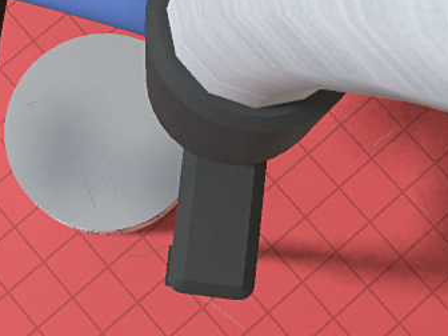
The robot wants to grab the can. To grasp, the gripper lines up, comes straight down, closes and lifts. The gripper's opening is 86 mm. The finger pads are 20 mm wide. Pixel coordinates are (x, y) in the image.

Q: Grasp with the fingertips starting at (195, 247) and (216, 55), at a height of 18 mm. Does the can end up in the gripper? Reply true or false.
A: false
